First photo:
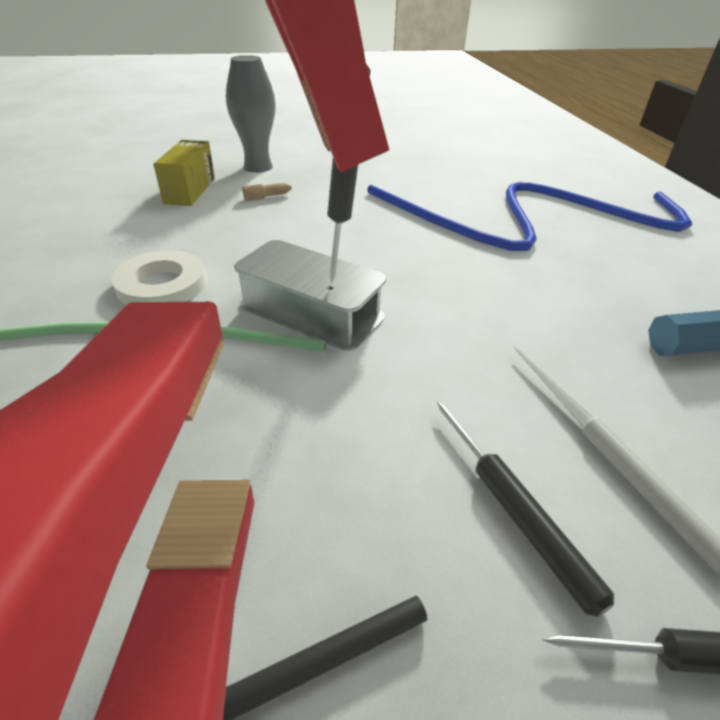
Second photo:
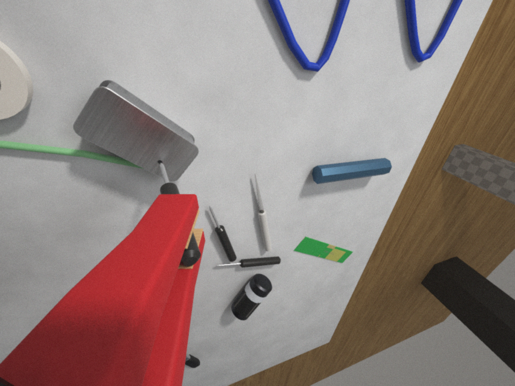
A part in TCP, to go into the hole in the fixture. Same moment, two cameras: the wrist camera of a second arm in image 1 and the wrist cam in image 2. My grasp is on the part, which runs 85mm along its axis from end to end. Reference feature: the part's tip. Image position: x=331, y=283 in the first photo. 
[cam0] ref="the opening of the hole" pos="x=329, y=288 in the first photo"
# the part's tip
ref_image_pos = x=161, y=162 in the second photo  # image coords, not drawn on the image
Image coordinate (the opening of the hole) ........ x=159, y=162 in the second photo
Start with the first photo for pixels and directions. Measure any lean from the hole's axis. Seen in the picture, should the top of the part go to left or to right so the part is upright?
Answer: left
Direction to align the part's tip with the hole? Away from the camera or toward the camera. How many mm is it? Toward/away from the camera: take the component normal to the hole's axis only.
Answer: Toward, 0.5 mm
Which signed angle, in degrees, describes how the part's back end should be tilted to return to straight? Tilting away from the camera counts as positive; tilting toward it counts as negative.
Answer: +2°
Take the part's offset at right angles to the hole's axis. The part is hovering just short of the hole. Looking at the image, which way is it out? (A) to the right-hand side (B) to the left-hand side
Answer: A
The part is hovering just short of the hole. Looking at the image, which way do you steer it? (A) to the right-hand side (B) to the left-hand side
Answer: B
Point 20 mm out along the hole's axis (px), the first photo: x=329, y=246
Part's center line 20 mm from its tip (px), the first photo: x=336, y=242
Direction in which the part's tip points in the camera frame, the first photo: [-0.13, 0.72, 0.68]
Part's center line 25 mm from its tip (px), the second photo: x=167, y=183
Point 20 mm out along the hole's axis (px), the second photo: x=160, y=176
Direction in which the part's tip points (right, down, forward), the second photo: [-0.43, -0.57, 0.70]
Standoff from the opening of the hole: 2.1 mm
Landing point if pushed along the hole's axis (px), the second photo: x=161, y=161
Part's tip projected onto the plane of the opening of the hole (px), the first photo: x=331, y=287
